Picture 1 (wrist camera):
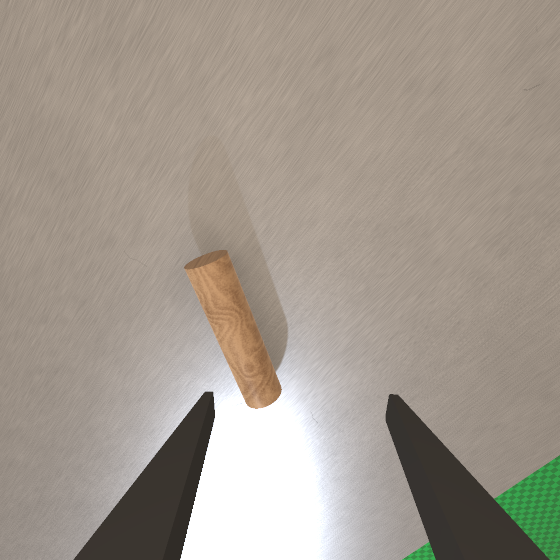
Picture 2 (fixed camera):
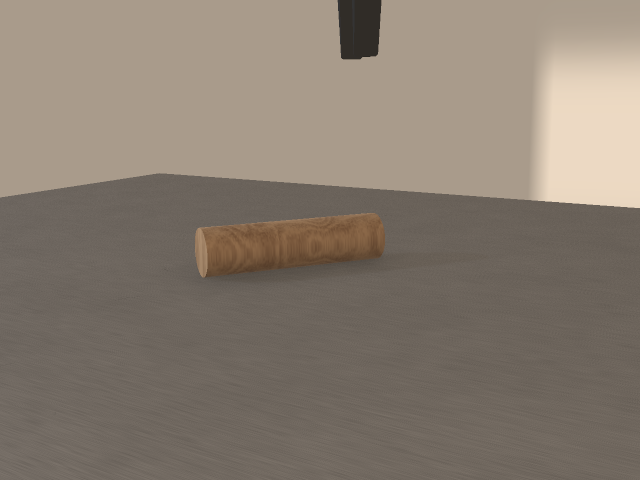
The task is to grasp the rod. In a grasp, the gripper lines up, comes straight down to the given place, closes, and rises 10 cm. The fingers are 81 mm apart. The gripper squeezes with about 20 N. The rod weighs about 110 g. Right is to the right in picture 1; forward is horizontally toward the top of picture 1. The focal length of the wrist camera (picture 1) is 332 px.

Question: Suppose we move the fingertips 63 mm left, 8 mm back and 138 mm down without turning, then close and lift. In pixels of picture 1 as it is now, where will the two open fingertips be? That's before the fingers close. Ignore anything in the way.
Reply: [172, 295] and [266, 296]

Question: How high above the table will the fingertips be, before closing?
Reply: 27 mm

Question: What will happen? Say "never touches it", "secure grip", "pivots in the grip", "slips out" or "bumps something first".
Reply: slips out

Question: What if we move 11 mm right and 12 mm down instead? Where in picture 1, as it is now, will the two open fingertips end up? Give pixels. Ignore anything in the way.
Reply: [241, 386] and [402, 388]

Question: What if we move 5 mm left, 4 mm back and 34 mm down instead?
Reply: [217, 365] and [359, 368]

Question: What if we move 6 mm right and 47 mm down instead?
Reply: [239, 347] and [374, 349]

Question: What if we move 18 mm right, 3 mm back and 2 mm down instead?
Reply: [252, 404] and [422, 407]

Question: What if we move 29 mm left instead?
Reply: [152, 402] and [324, 405]

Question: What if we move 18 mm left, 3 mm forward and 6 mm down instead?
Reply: [178, 389] and [347, 391]

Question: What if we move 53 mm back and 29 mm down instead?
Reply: [229, 437] and [362, 439]

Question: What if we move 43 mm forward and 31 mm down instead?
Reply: [219, 292] and [379, 294]
